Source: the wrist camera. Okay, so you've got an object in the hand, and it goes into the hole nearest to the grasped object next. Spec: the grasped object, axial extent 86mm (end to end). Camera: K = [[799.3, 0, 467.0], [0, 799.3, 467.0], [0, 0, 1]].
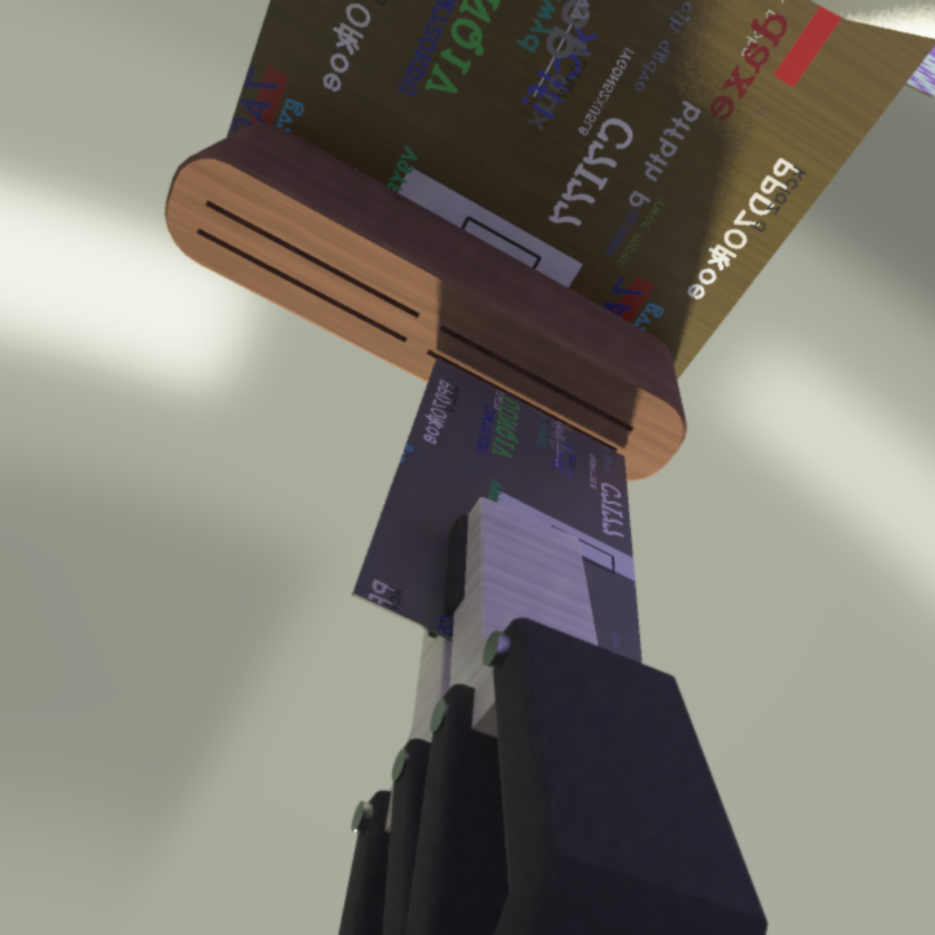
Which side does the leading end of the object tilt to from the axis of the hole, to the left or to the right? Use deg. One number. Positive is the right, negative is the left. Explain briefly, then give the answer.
Leading end at (532, 408)
30 mm back along its center line: (524, 474)
If it were straight, that would be at (524, 474)
The difference has a component of 0.0 px to the left
At about 4.58 px/mm, that's 0.0 / 4.58 = 0.0 mm
Its tail end leans asin(0.0 / 30) = 0° that way
So: 0
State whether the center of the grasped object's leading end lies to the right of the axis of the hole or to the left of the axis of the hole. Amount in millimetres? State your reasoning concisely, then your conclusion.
Leading end at (532, 408), hole at (524, 402)
Gap along the axis ≈ 1.2 mm
Pushed straight in, it lands at (532, 406)
Its miss has a component of 8.5 px to the right
Scale that way ≈ 3.99 px/mm
Offset = 8.5 / 3.99 = 2.1 mm
So: 2.1 mm right
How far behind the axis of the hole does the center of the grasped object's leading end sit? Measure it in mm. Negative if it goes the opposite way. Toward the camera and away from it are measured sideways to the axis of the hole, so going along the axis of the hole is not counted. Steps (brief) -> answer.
Leading end at (532, 408), hole at (524, 402)
Gap along the axis ≈ 1.2 mm
Pushed straight in, it lands at (532, 406)
Its miss has a component of 3.4 px away from the viewer
Scale that way ≈ 3.52 px/mm
Offset = 3.4 / 3.52 = 1.0 mm
So: 1.0
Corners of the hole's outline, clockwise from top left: (431, 350), (615, 447), (612, 451), (429, 355)
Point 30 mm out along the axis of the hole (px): (515, 466)
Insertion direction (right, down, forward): [0.12, -0.54, 0.83]
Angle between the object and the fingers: 6°
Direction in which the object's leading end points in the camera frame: [0.12, -0.54, 0.83]
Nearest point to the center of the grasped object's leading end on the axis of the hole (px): (523, 404)
